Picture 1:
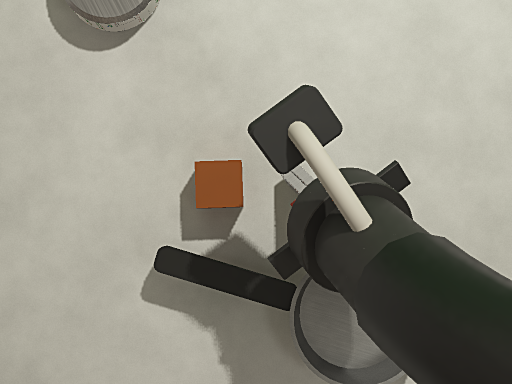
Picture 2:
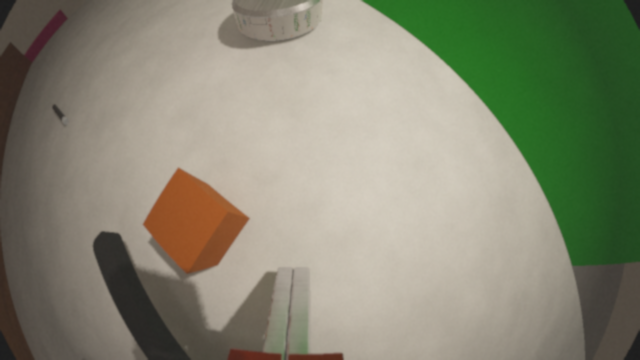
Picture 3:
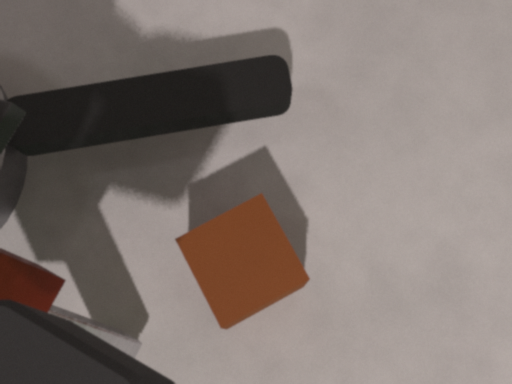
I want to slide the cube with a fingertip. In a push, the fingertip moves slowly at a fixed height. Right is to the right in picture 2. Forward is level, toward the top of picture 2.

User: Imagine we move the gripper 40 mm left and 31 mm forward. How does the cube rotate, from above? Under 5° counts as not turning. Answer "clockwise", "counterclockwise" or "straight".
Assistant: counterclockwise
